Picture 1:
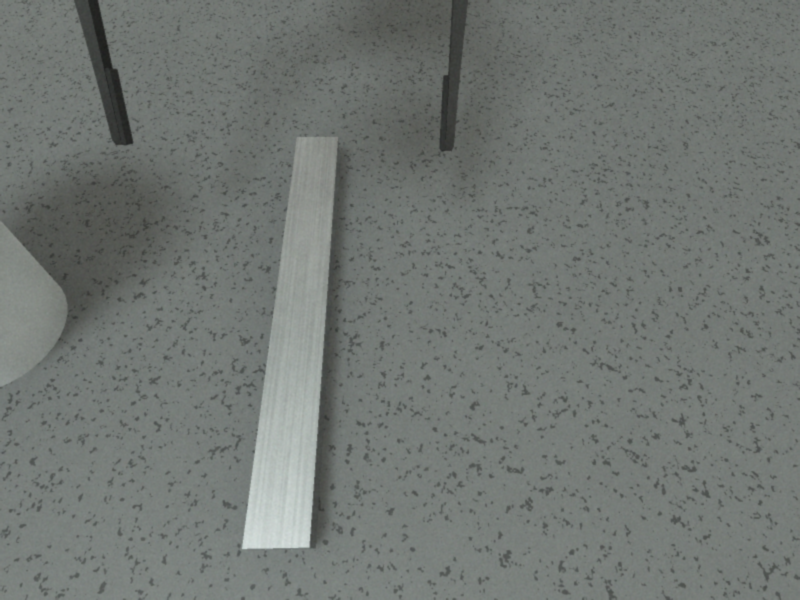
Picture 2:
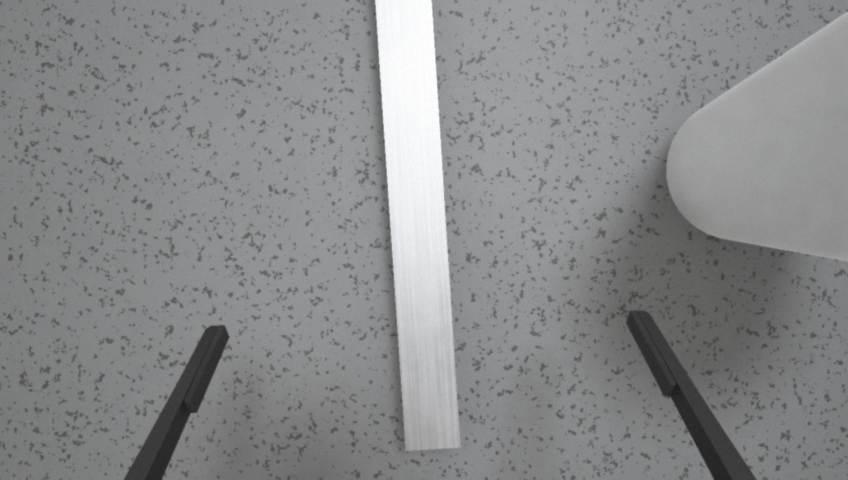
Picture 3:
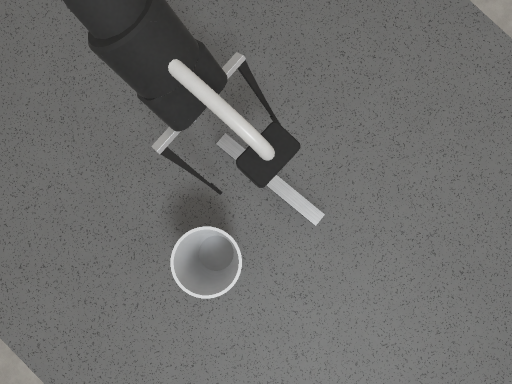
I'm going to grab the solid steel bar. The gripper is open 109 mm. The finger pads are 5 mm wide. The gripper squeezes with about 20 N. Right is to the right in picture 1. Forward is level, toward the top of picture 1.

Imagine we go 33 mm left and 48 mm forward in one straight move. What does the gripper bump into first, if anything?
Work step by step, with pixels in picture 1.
Path of the gripper's tip: (285, 147) to (217, 62)
Height above the table: 57 mm to 57 mm
Nothing is in the way.
Answer: Nothing
